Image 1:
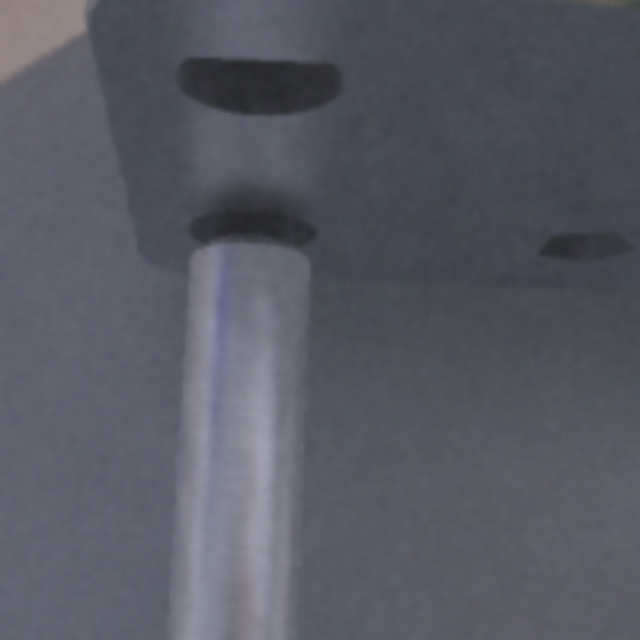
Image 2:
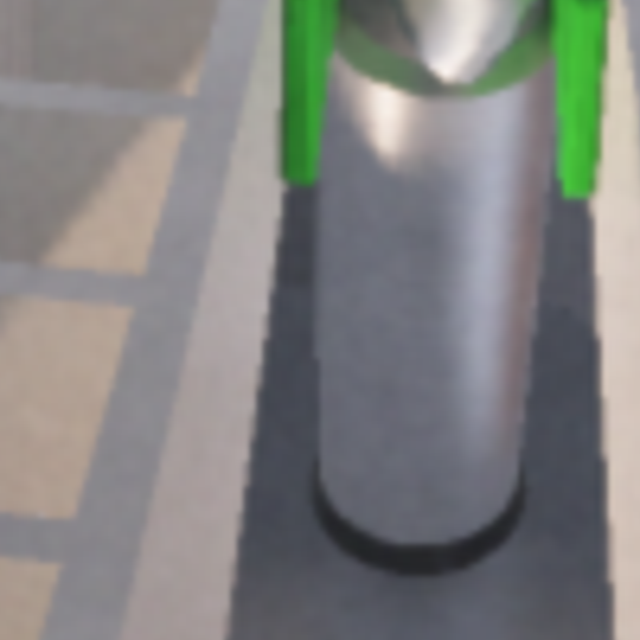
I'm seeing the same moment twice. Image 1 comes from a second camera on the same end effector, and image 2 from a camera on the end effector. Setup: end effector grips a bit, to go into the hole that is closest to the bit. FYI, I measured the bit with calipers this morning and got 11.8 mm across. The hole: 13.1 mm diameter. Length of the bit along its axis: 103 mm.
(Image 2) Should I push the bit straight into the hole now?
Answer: Yes. It's lined up and straight, so push it straight in.
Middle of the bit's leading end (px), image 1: (251,251)
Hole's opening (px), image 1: (251,232)
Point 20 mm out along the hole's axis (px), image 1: (243,430)
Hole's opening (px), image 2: (418,488)
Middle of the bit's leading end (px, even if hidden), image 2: (417,473)
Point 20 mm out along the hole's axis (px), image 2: (424,309)
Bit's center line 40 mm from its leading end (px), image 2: (439,75)
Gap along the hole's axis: 2.0 mm
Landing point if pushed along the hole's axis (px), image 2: (417,489)
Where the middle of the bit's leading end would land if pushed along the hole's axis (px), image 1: (252,232)
